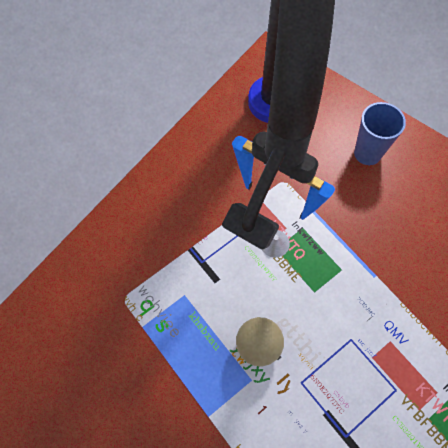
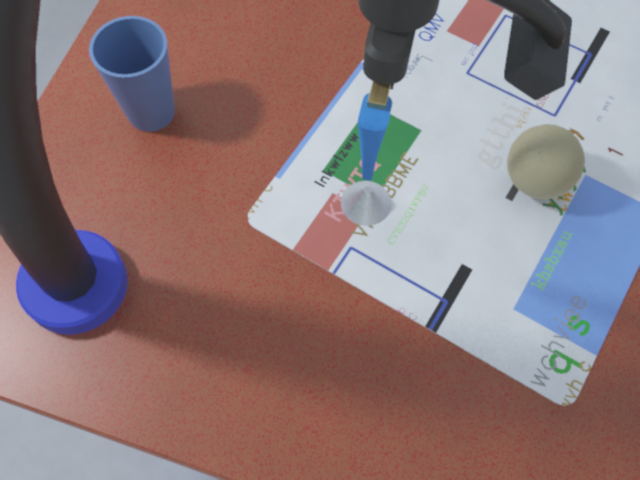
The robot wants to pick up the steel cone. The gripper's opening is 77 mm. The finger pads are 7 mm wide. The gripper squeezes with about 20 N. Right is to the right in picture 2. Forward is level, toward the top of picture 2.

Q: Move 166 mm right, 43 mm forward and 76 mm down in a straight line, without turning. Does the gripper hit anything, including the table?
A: No.
